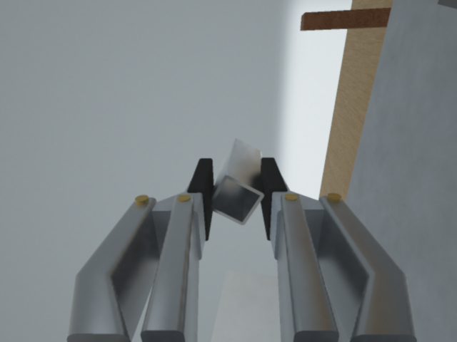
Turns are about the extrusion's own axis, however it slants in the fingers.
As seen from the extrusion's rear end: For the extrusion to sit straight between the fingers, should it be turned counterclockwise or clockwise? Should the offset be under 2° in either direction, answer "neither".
counterclockwise
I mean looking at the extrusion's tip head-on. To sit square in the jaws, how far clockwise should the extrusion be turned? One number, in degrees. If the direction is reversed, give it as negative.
+29
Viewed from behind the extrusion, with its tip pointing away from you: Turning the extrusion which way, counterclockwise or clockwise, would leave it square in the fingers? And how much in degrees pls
counterclockwise, 29°
